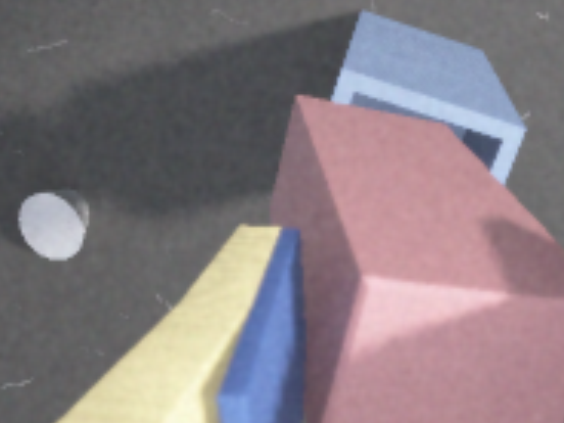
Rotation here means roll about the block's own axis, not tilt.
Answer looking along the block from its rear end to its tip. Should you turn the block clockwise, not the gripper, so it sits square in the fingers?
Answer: no

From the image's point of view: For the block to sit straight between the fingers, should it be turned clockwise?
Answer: no

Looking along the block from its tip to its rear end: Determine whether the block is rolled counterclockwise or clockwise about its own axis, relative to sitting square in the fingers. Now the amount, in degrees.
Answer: counterclockwise, 15°
